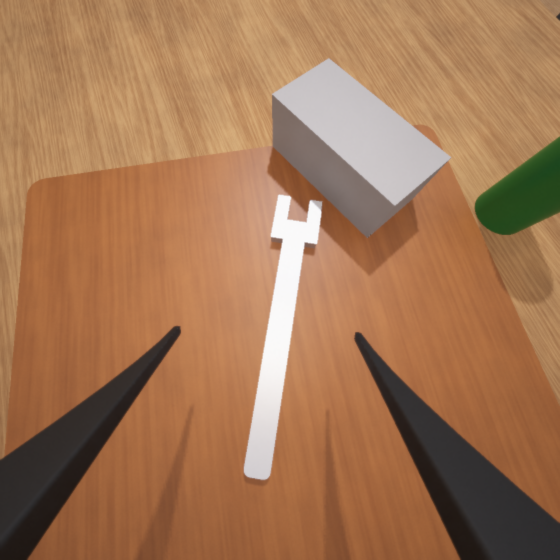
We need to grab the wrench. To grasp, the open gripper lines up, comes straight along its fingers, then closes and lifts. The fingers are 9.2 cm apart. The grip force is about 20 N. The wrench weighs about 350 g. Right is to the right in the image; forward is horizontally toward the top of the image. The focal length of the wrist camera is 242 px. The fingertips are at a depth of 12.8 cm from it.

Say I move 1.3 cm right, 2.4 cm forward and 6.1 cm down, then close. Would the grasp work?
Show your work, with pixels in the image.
Open fingertips: (229, 304) and (344, 308)
Their height above the table: 0.6 cm
Way in: clear.
The fingers overlap it by 0.7 cm from their tips.
Width at the pads: 1.8 cm
Once gripped, the pads press on it about 5° from head-on.
Weight: about 350 g
Center of mass: (283, 305)
The pads can hold that.
Answer: Yes.

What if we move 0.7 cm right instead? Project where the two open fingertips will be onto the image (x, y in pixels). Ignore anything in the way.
(194, 329) and (367, 335)

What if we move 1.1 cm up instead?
(172, 327) and (361, 334)

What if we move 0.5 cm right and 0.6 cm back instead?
(188, 341) and (364, 347)

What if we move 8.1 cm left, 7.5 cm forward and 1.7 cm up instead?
(31, 185) and (204, 192)
